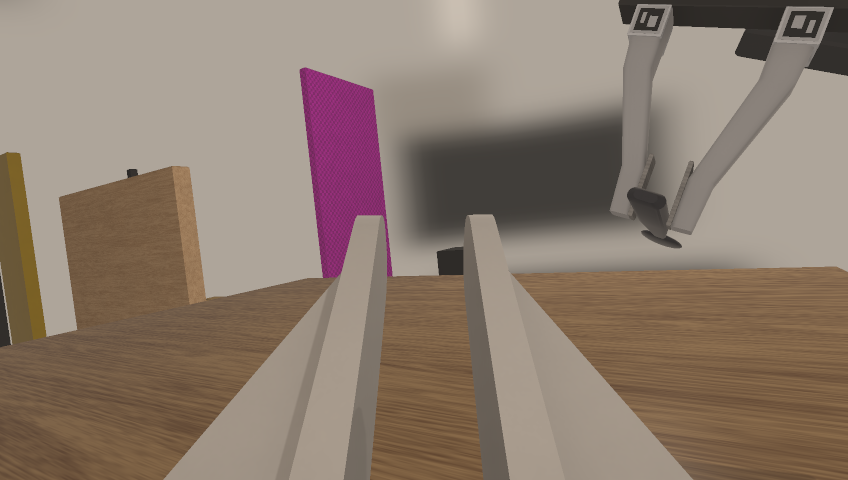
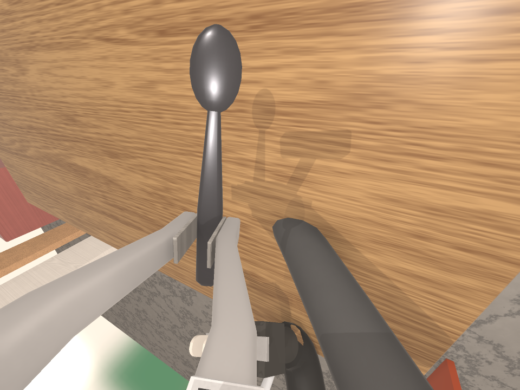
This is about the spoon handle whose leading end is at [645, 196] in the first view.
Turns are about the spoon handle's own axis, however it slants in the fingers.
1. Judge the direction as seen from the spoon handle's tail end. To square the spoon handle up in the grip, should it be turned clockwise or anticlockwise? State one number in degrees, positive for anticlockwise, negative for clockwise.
-5
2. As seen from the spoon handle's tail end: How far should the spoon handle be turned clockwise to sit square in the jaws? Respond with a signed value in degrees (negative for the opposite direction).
+5
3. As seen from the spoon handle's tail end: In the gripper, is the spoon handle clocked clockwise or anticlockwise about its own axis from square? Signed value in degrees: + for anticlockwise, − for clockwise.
+5
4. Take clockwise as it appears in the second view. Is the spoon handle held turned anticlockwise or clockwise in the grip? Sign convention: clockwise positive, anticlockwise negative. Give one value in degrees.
-5
